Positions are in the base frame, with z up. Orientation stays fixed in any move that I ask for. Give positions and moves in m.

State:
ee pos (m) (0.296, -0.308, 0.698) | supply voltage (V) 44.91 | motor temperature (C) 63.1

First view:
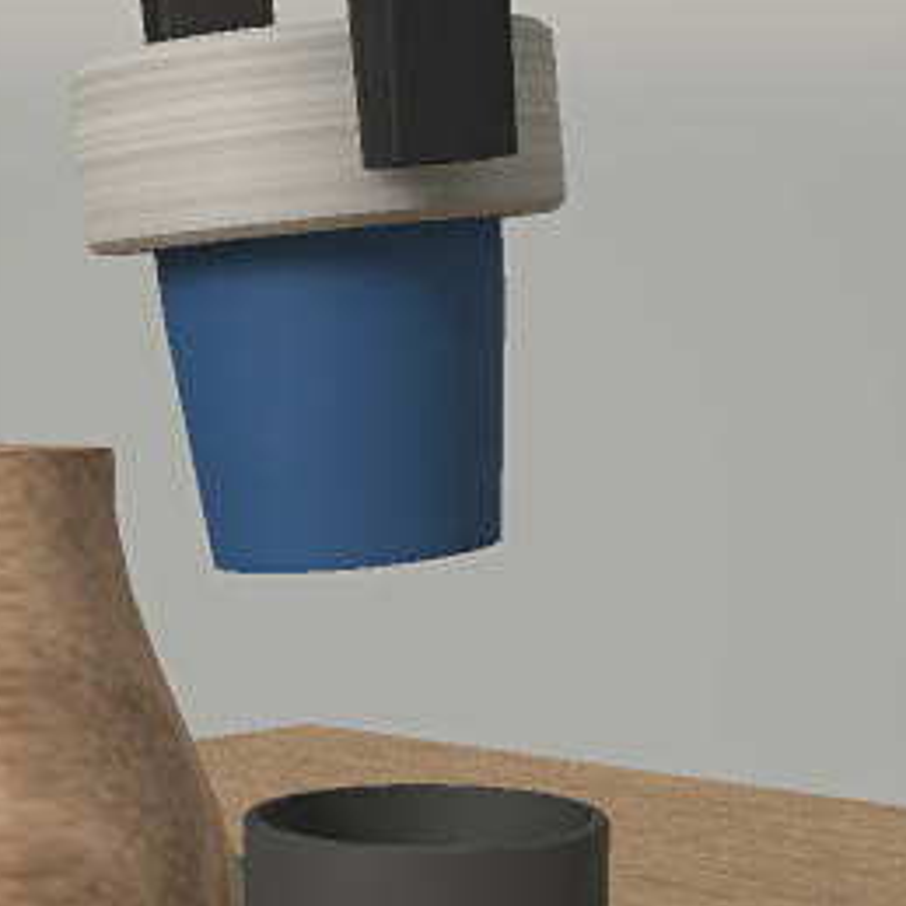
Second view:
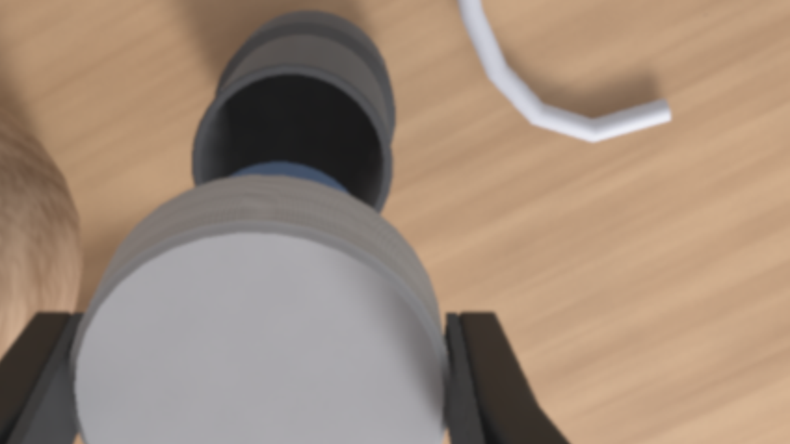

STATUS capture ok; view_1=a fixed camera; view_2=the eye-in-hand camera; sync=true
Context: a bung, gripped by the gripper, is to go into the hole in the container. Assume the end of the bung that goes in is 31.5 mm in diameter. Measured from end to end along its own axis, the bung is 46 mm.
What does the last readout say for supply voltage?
44.91 V

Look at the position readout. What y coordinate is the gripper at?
-0.308
